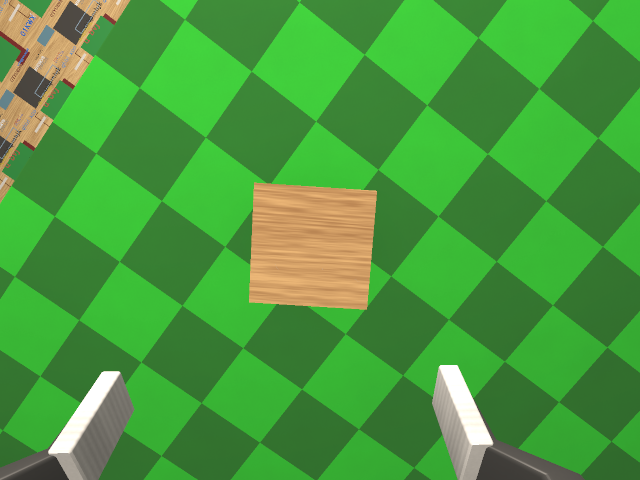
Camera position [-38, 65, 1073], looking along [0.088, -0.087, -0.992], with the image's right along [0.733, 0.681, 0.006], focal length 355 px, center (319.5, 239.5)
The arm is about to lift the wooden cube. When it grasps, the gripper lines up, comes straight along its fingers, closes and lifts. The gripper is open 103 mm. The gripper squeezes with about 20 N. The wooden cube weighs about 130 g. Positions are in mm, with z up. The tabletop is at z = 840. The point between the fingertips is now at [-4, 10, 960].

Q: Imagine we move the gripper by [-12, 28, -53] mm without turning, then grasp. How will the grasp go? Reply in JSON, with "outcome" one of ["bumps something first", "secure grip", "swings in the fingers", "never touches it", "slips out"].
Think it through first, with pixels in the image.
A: Open fingertips: [205, 273] and [422, 269]
Their height above the table: 67 mm
Way in: clear.
Between the pads: nothing. They close 5 mm short of it.
Answer: {"outcome": "never touches it"}

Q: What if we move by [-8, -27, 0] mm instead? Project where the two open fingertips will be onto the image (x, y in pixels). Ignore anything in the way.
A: [59, 431] and [361, 425]
